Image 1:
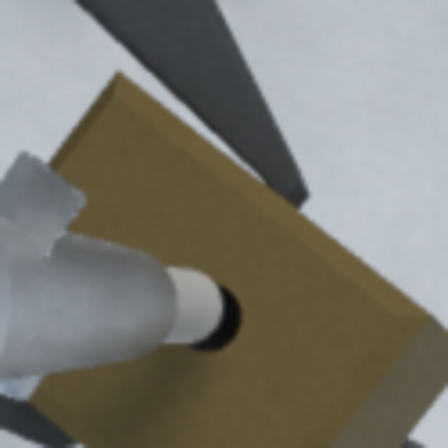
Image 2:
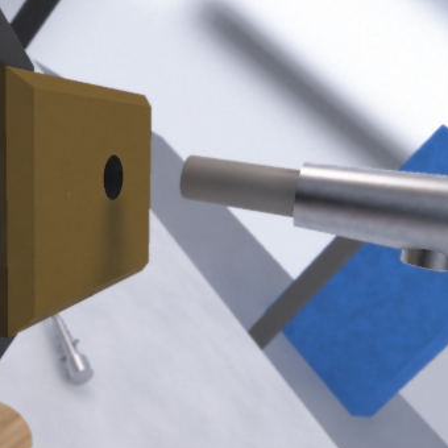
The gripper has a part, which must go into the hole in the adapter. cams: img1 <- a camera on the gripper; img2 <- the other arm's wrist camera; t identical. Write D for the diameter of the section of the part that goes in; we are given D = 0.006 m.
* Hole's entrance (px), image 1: (208, 317)
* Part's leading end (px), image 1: (187, 306)
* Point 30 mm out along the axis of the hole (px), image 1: (107, 278)
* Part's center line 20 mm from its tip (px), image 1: (100, 302)
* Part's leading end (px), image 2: (187, 176)
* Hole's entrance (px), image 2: (113, 177)
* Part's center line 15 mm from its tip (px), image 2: (302, 194)
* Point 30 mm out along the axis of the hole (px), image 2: (341, 187)
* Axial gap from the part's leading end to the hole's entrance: 10.5 mm
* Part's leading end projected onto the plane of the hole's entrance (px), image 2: (115, 173)
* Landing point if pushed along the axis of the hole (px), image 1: (217, 317)

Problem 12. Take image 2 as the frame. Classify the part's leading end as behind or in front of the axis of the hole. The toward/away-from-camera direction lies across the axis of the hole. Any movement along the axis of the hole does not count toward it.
Behind

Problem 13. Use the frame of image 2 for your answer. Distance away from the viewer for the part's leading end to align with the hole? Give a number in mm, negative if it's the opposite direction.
-0.6

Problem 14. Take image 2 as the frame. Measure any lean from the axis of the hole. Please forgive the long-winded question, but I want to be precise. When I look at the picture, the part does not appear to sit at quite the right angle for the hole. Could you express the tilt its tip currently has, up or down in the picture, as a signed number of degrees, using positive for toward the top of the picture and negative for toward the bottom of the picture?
+6.0°

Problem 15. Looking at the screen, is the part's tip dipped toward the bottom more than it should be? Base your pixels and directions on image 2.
No
